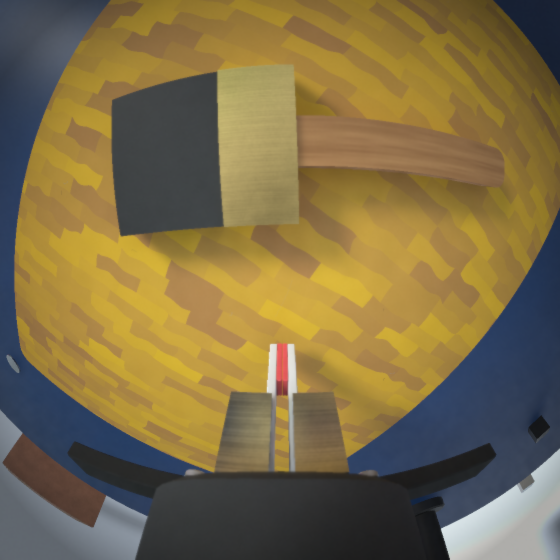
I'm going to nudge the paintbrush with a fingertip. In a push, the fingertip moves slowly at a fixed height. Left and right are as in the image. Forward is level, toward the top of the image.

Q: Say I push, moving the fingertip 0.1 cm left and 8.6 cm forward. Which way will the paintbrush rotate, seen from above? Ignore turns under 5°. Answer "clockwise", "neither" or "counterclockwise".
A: neither
